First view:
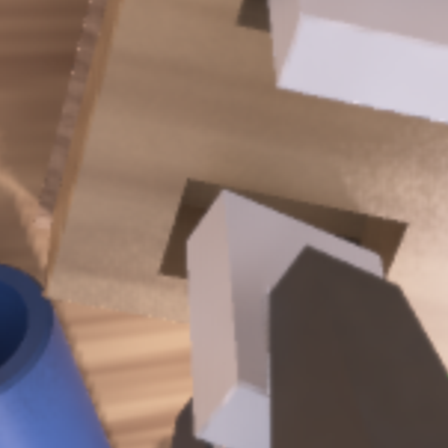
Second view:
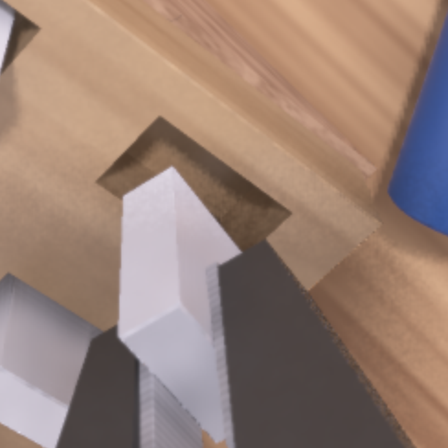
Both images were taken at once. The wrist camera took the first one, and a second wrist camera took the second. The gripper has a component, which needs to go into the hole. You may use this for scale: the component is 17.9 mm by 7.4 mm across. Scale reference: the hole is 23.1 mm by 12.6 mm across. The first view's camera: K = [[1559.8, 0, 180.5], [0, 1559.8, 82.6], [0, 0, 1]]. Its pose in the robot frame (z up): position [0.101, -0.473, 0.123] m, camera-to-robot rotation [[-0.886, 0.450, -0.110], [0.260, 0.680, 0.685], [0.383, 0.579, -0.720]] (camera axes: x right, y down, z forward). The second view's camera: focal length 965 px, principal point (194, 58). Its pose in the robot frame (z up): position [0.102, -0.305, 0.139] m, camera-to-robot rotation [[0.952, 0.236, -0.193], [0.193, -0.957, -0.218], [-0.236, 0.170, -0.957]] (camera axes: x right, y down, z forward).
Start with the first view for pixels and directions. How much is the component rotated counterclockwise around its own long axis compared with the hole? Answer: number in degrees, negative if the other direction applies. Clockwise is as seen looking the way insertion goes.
-15
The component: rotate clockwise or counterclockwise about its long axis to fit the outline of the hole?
counterclockwise
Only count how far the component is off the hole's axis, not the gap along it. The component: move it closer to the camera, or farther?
Farther
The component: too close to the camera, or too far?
Too close
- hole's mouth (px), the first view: (282, 248)
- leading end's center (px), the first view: (283, 246)
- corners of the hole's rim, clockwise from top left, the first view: (187, 178), (409, 222), (371, 314), (157, 274)
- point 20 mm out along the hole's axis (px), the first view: (294, 386)
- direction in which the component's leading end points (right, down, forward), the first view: [-0.02, -0.55, 0.83]
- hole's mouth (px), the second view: (195, 197)
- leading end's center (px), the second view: (188, 229)
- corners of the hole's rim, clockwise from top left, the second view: (159, 114), (293, 213), (228, 273), (94, 182)
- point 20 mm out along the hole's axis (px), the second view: (207, 299)
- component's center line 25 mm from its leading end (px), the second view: (198, 367)
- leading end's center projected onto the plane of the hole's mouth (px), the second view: (186, 214)
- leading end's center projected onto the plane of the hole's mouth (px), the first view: (281, 226)
